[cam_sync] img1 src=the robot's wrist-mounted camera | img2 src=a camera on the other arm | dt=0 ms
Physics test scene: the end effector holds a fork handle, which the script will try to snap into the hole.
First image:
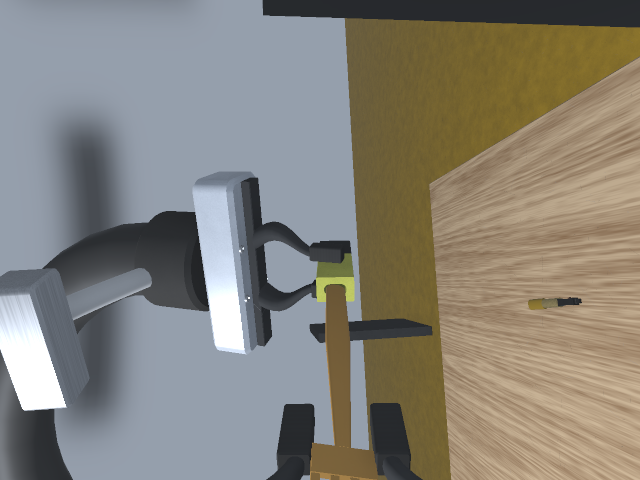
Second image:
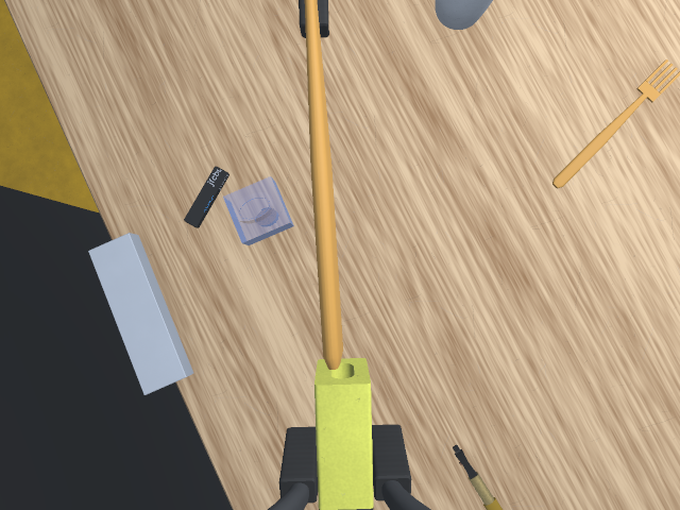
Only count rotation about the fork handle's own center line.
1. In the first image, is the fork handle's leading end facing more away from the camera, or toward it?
away
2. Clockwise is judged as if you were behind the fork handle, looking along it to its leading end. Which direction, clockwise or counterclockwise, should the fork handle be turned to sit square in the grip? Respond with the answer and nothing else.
counterclockwise
